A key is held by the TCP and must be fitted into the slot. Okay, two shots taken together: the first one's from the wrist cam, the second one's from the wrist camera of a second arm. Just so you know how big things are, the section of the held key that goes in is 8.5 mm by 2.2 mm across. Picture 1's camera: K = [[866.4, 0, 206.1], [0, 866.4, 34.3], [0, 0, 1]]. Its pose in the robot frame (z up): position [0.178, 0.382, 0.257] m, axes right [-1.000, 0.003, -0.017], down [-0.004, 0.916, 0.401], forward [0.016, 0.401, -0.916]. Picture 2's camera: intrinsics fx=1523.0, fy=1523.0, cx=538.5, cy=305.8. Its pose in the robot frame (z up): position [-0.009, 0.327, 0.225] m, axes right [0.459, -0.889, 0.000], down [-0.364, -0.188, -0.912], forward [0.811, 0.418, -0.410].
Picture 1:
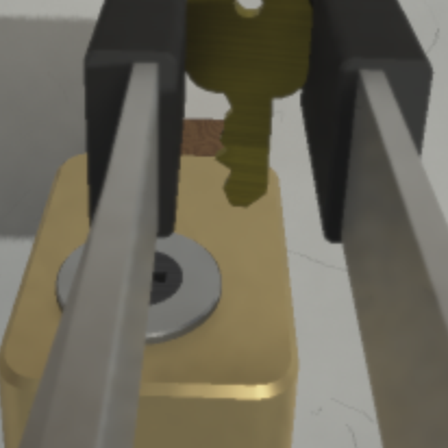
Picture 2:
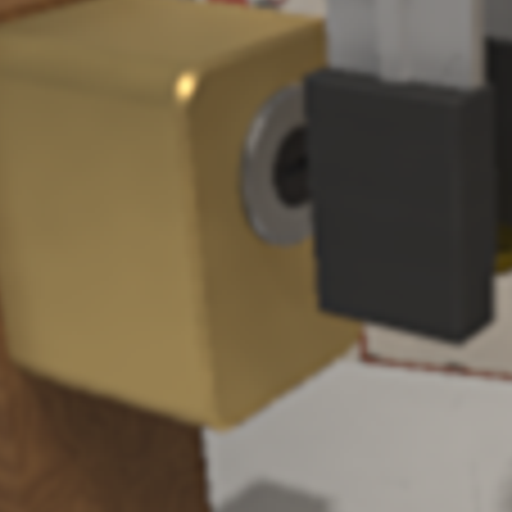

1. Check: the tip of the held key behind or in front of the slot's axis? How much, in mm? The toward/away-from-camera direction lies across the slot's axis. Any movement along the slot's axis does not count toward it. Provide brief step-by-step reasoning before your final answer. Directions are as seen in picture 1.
Picture 1: tip at [239, 202], slot at [139, 276]
Picture 2: tip at [314, 212], slot at [298, 166]
Let g be the gap along the axis, d the offset away from picture 1's camera, and s the offset to the right in picture 1
s ≈ 16.1 mm
In picture 1 it looks 11.0 mm out along the axis: 0.77 g + 0.63 d - 0.04 s = 11.0
In picture 2 it looks 6.6 mm across the axis (down is positive): 0.91 d + 0.42 s = 6.6
Solving: g = 15.3 mm, d = -0.2 mm
=> in front, 0.2 mm
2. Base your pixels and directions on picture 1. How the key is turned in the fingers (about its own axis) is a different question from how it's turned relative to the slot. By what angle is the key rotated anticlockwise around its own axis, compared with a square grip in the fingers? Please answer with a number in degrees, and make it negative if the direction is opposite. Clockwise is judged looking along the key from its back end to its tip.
-8
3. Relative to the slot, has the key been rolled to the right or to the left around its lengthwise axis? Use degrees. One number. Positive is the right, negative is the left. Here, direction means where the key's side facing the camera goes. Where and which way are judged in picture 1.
-8
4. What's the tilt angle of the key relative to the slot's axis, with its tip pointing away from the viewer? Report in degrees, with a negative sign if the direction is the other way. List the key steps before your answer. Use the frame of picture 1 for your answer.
Tip at [239, 202]
30 mm back along its center line: [248, 30]
If it were straight, that would be at [248, 30]
The difference has a component of 0.1 px toward the viewer
At about 2.75 px/mm, that's 0.1 / 2.75 = 0.0 mm
Its back end leans asin(0.0 / 30) = 0° that way
=> 0
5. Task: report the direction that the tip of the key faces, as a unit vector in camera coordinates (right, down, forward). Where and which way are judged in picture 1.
[-0.03, 0.91, 0.40]
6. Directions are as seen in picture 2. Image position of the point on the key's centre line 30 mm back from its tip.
[478, 246]
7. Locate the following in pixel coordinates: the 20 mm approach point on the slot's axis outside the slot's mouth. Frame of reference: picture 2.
[397, 186]
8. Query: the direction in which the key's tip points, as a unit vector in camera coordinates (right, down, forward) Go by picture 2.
[-0.88, -0.20, 0.44]
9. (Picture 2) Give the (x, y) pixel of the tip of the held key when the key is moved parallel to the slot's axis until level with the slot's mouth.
[238, 196]
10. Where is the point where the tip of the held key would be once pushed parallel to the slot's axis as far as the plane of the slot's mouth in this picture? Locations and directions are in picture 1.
[235, 278]
